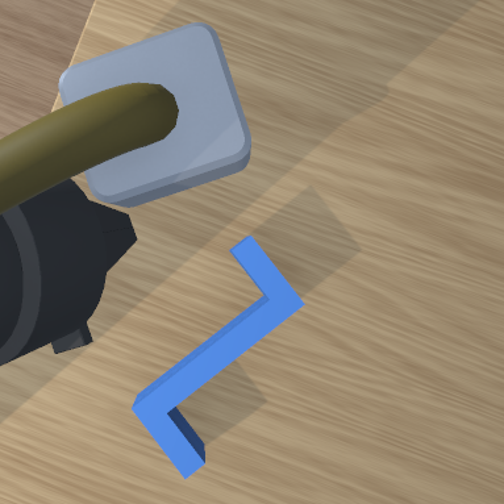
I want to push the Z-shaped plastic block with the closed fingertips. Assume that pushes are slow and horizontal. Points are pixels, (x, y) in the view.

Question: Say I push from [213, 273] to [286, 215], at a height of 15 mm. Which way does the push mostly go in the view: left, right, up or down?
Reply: right

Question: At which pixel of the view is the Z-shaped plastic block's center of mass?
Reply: [217, 351]

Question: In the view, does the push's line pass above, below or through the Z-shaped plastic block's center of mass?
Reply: Above it

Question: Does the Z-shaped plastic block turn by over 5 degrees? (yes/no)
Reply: yes
